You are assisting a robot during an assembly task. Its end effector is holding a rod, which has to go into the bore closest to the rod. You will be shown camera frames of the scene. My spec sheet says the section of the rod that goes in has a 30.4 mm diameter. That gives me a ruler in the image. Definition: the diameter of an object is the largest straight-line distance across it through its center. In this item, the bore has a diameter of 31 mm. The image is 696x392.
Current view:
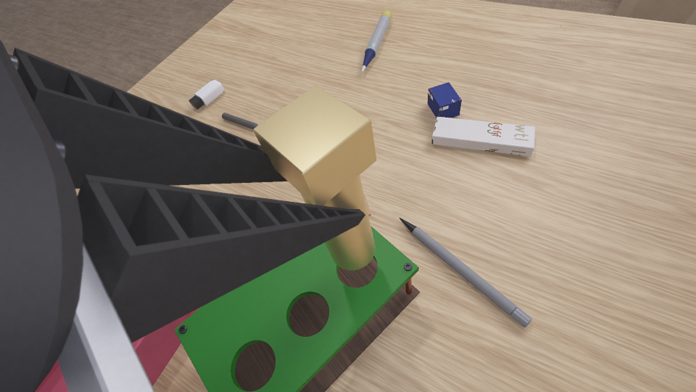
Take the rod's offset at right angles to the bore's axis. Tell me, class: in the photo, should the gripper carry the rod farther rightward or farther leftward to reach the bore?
It should carry it farther leftward.
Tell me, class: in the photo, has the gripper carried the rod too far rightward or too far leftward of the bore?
It has carried it too far rightward.
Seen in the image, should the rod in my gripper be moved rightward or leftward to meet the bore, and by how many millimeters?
Leftward, 2 mm
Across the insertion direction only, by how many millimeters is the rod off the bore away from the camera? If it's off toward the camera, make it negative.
+2 mm
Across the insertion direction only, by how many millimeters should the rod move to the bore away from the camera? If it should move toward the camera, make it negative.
-2 mm
